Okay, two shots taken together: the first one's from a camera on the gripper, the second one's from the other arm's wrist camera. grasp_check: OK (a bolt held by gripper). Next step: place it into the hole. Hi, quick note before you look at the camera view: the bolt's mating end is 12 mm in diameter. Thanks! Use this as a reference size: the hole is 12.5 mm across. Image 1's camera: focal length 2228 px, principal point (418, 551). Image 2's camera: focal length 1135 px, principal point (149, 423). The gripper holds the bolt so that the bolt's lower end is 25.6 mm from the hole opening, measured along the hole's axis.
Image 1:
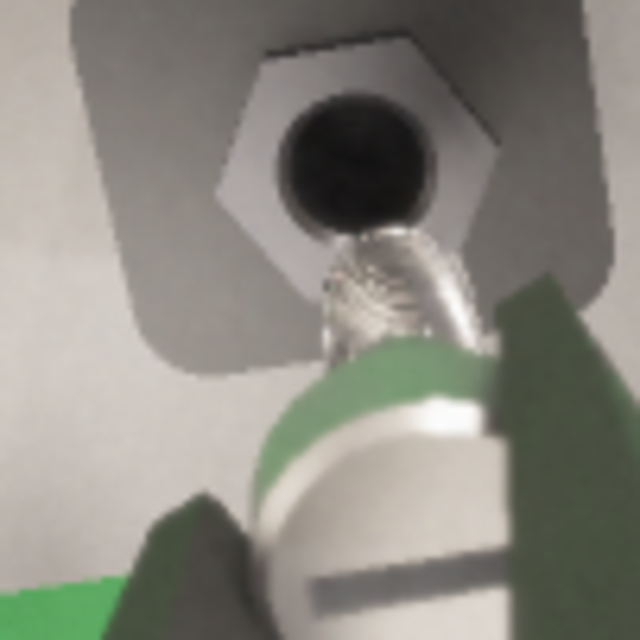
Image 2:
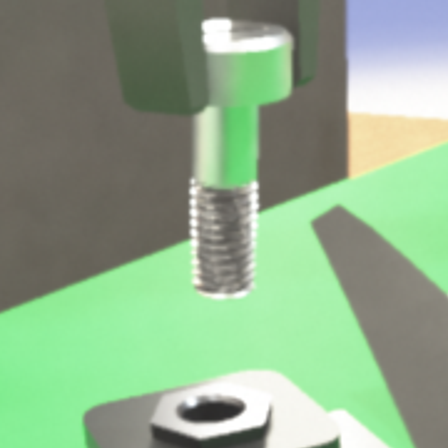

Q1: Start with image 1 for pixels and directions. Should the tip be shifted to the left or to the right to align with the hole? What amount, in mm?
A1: 4 mm left

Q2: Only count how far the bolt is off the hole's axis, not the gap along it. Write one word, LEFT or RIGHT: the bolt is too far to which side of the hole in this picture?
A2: RIGHT

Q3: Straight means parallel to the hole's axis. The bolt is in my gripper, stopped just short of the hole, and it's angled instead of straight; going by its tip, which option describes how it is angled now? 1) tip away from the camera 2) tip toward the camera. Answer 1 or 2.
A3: 2

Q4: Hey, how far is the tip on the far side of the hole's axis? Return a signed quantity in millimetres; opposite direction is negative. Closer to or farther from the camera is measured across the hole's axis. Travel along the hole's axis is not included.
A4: +3

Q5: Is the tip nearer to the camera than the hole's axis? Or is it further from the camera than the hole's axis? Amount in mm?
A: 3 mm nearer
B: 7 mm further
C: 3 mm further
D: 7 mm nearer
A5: C

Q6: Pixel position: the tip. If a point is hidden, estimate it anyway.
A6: (395, 292)

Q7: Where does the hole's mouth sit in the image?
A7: (356, 173)

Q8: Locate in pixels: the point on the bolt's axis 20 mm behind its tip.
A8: (409, 397)

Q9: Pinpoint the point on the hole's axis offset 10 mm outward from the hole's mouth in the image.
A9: (354, 204)

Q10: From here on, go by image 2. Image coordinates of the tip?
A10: (223, 289)

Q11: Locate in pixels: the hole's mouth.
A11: (211, 408)

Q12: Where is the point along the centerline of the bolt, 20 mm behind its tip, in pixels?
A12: (224, 185)

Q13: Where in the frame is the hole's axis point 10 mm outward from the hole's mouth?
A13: (207, 362)

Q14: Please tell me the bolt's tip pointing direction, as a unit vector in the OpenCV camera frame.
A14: [0.03, 0.88, 0.48]

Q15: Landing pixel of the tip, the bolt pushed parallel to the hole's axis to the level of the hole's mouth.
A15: (232, 411)

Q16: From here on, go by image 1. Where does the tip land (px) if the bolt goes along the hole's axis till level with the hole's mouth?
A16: (398, 203)

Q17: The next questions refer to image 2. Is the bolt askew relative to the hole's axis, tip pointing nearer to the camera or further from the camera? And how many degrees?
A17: 3° further

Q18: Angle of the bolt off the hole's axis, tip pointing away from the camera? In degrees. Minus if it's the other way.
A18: +3

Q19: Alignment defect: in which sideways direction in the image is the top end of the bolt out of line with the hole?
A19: Right

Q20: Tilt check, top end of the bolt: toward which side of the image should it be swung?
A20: Left
